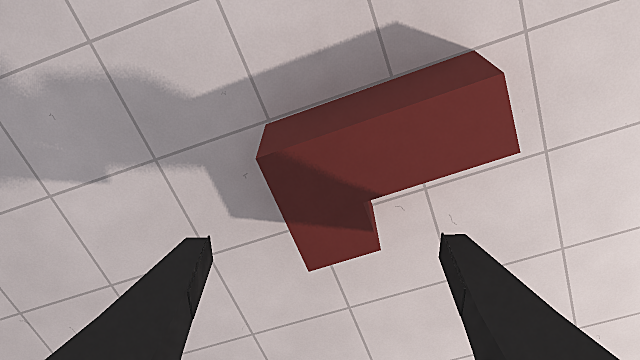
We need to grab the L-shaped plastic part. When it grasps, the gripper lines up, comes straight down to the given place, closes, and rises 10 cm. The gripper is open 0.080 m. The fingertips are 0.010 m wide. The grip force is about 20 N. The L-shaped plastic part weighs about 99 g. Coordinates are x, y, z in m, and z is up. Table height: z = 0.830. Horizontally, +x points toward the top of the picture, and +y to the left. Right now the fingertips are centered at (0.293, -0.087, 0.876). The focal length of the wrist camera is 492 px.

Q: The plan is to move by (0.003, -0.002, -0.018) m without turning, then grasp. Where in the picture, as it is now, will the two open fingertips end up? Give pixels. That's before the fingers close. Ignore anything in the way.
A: (224, 214) and (434, 211)

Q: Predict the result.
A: It's held firmly, and lifts cleanly.

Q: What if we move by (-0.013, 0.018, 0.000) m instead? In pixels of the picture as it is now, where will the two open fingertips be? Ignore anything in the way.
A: (166, 277) and (387, 274)

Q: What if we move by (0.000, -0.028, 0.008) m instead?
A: (289, 260) and (527, 257)
